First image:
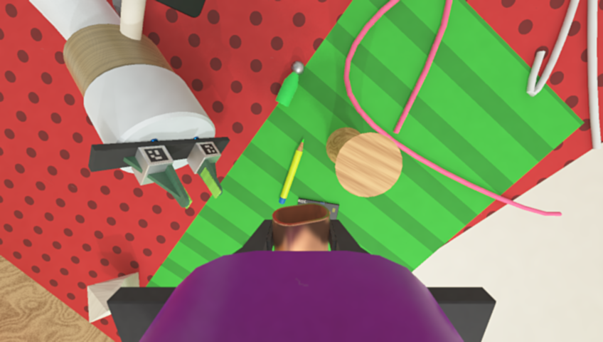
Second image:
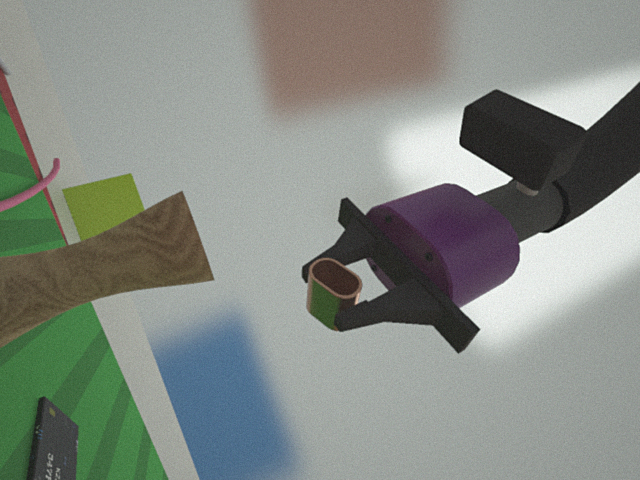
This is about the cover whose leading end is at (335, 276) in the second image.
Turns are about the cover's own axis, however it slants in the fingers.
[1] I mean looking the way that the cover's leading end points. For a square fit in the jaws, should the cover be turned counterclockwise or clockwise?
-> counterclockwise

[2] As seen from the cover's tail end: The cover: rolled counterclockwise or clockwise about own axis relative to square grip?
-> clockwise

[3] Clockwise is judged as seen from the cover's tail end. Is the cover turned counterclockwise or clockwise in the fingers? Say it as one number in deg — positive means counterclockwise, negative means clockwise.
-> -19

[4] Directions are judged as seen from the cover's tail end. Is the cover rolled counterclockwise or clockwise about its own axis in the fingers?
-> clockwise
